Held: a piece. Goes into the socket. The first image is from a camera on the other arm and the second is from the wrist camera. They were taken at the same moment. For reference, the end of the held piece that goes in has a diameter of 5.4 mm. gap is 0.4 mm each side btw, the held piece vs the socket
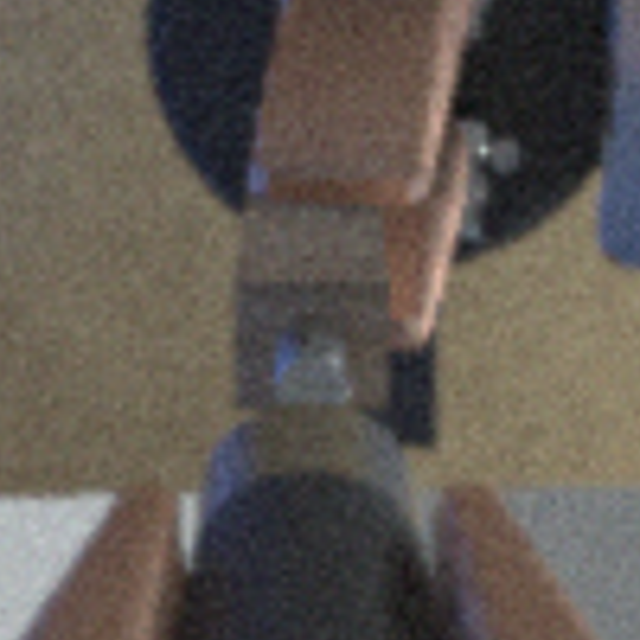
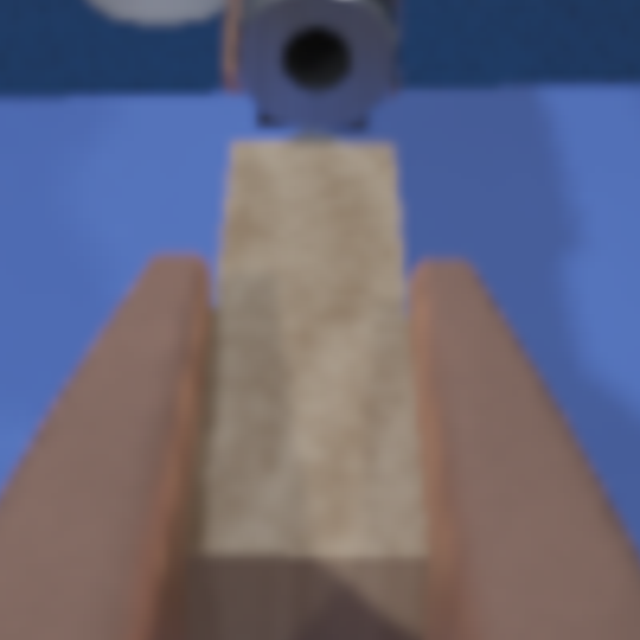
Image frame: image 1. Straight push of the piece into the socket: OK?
Yes. It's lined up and straight, so slide it straight in.
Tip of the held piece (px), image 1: (310, 390)
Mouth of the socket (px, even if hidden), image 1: (308, 500)
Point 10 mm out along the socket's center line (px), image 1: (308, 426)
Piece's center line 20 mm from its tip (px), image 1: (311, 287)
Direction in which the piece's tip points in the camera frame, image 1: [-0.01, 0.20, -0.98]
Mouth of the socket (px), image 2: (316, 59)
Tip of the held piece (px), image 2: (312, 160)
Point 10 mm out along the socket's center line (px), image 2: (315, 120)
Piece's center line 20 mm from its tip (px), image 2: (309, 338)
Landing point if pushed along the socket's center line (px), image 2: (314, 57)
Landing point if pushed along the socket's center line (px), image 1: (311, 503)
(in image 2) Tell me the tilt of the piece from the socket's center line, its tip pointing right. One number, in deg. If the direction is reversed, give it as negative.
-0.1
